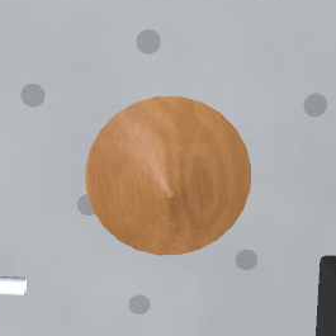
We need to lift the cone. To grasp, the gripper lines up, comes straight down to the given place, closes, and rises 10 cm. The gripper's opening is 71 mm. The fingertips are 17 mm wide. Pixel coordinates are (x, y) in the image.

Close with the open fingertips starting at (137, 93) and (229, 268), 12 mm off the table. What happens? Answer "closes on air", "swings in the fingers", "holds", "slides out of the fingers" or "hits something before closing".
slides out of the fingers
